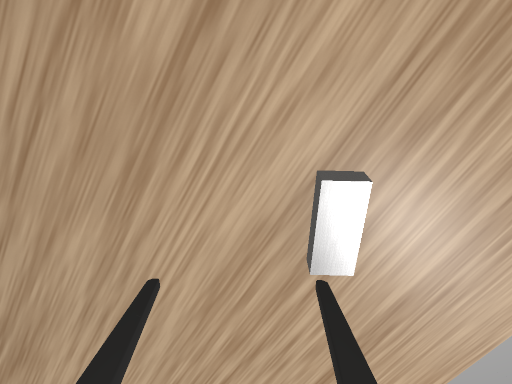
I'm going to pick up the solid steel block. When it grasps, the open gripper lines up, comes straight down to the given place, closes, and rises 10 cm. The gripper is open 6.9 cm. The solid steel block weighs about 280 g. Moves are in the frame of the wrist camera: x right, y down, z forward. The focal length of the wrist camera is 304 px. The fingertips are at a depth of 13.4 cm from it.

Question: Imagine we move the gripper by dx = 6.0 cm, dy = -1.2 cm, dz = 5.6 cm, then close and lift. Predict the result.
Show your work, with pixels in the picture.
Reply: Open fingertips: [284, 237] and [394, 238]
Their height above the table: 2.1 cm
Way in: clear.
Between the pads: nothing. They close 0.4 cm short of it.
Answer: The fingers miss it, and close on air.

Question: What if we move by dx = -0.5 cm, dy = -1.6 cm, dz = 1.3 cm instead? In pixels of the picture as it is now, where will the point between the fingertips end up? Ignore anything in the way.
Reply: [228, 243]

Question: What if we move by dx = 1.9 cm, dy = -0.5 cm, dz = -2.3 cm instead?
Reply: [285, 288]
